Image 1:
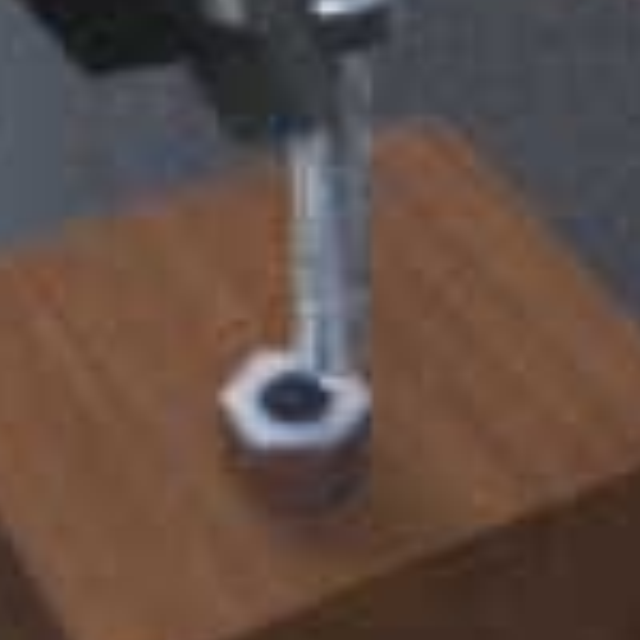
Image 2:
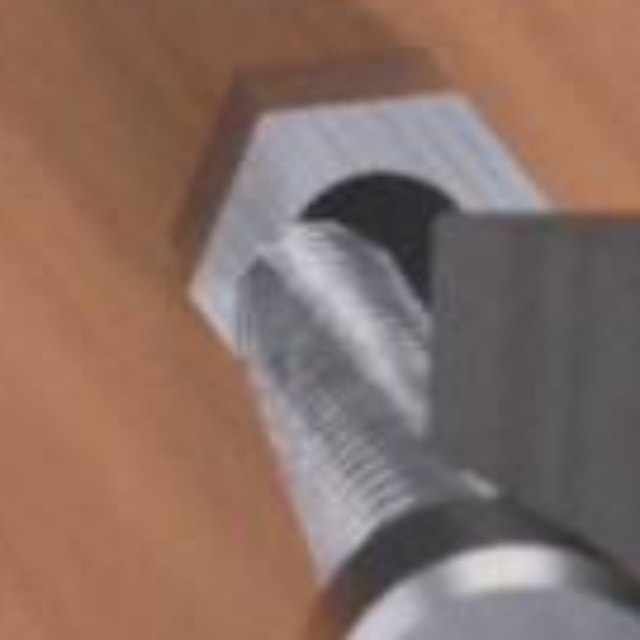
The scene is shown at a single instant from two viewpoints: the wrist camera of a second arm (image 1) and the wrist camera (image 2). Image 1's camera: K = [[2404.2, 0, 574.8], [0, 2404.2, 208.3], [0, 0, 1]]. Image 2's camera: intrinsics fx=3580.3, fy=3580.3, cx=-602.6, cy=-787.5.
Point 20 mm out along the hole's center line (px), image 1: (295, 266)
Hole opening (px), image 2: (386, 273)
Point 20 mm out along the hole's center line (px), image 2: (456, 395)
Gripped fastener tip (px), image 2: (319, 312)
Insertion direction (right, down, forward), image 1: [-0.07, 0.78, 0.63]
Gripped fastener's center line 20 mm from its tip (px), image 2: (382, 445)
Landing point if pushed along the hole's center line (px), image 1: (327, 400)
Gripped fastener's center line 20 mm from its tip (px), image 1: (329, 225)
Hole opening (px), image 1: (295, 398)
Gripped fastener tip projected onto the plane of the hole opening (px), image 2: (302, 277)
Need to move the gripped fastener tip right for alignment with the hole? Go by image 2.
Yes
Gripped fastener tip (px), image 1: (327, 360)
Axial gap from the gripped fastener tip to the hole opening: 0.006 m
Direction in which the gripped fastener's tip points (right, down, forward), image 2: [0.13, 0.05, 0.99]
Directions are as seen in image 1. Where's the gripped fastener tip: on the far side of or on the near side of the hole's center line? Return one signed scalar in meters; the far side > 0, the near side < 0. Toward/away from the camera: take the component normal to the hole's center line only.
0.000
